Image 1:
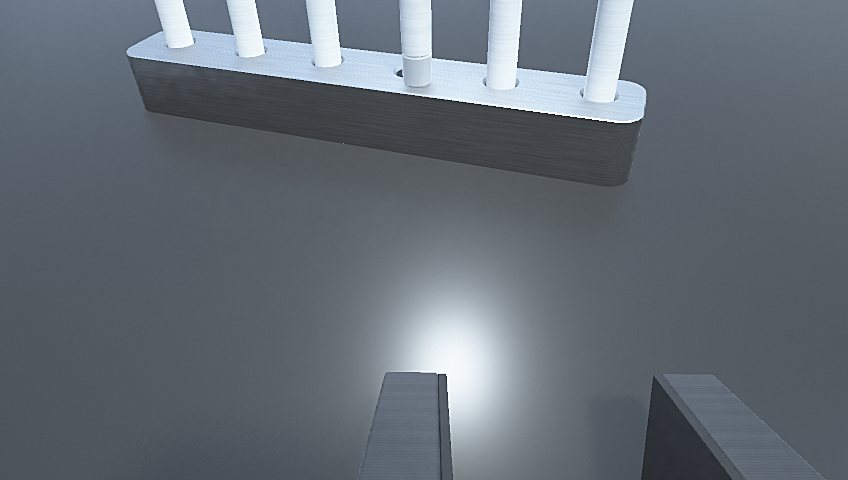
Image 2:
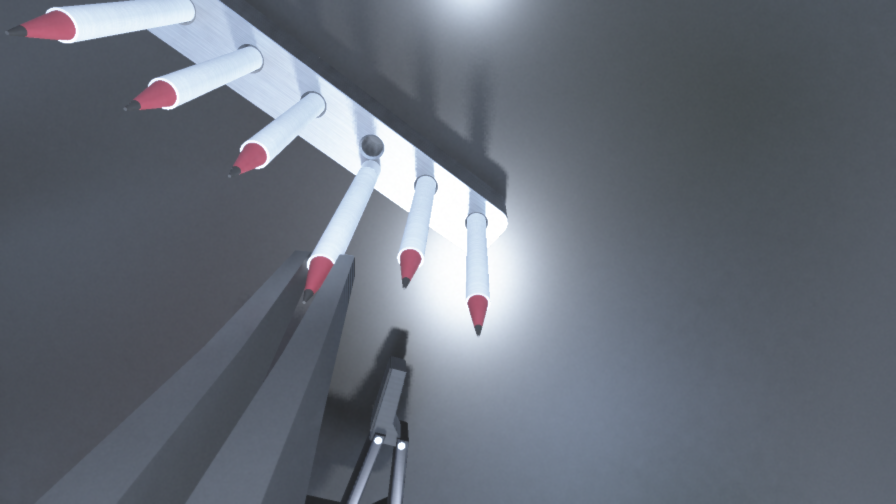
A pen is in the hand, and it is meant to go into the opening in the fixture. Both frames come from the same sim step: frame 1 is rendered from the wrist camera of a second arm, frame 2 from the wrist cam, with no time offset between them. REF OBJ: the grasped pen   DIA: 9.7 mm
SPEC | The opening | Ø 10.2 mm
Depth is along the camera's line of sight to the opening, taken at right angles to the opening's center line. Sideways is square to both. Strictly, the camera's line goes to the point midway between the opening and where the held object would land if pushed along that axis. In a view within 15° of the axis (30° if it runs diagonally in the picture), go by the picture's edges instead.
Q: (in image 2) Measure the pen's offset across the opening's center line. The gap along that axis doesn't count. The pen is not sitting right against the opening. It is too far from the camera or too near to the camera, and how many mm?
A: Too far from the camera, by 9.9 mm.
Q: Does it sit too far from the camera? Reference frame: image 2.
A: Yes.
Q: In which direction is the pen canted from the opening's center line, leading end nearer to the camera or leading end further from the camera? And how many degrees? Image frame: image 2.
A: 0.0°
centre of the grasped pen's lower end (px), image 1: (417, 83)
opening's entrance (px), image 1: (410, 70)
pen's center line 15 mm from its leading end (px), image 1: (416, 38)
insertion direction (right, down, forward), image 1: [0.02, 0.78, 0.63]
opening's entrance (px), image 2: (371, 147)
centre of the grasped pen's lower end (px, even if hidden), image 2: (371, 169)
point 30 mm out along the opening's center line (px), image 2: (359, 169)
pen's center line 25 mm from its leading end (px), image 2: (361, 188)
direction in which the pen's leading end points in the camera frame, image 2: [0.04, -0.50, 0.87]
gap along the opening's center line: 0.2 mm
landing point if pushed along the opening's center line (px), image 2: (371, 168)
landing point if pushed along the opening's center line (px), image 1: (417, 83)
